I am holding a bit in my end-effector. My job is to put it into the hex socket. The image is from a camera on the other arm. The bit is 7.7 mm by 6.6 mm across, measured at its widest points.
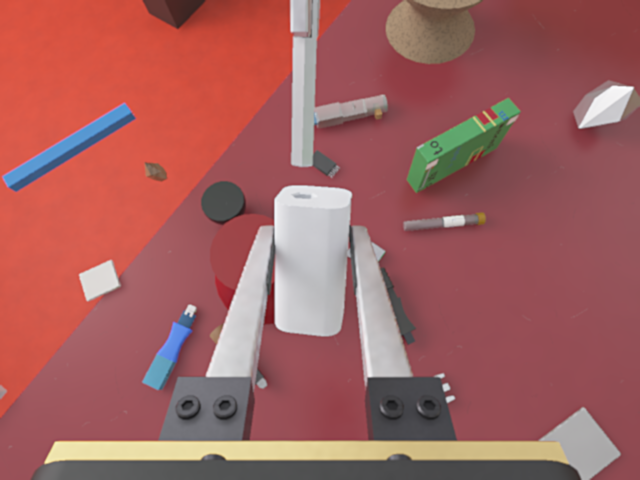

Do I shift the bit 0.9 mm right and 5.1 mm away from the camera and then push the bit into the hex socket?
No. Twist the bit 21° counterclockwise, as seen from its rear end. Then make that move, and slide it straight in.
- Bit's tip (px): (302, 164)
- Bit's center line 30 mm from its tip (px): (304, 64)
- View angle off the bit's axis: 79°
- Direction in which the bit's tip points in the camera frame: [-0.04, 0.93, 0.37]
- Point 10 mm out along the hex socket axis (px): (304, 166)
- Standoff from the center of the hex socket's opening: 11.8 mm
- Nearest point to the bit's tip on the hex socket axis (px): (304, 161)
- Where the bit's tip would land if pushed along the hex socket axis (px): (301, 199)
